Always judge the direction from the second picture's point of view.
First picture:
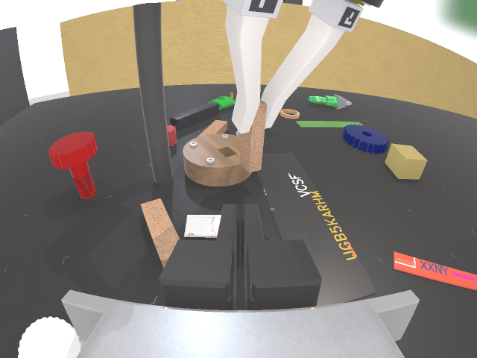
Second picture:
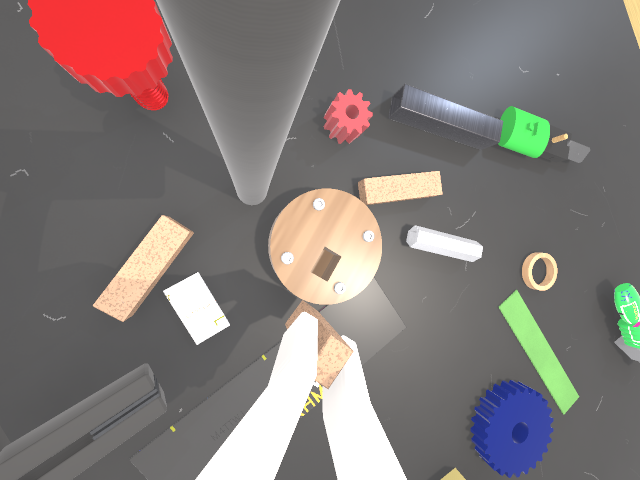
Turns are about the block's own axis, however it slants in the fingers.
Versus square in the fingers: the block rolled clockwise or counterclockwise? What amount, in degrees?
4° clockwise
